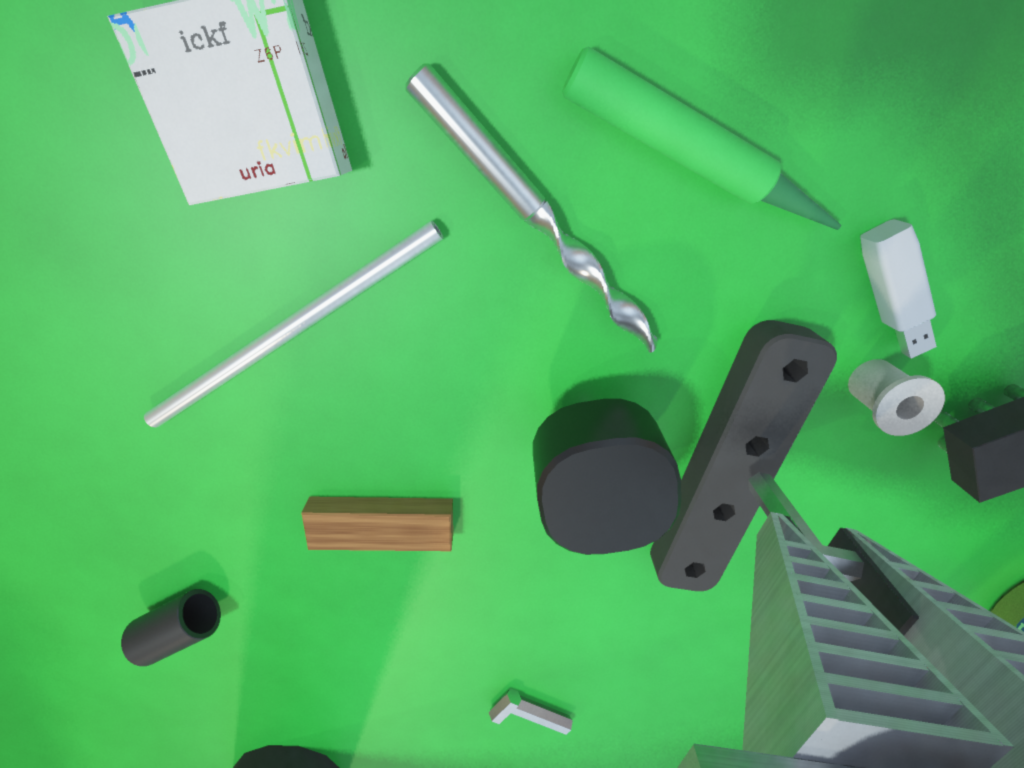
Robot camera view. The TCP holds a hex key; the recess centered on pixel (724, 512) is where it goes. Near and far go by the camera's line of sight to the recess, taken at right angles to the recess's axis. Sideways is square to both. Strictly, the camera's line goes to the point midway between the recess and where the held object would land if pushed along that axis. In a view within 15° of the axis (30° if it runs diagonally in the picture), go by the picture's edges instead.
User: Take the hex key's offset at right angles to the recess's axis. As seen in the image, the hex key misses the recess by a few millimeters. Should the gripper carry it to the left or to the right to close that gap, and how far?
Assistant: To the left, 15.6 mm

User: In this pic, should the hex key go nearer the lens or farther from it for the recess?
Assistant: Farther

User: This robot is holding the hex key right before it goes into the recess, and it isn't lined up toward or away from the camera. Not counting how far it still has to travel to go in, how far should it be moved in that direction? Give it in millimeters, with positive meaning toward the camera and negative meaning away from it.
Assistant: -12.6 mm

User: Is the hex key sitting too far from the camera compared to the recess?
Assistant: No
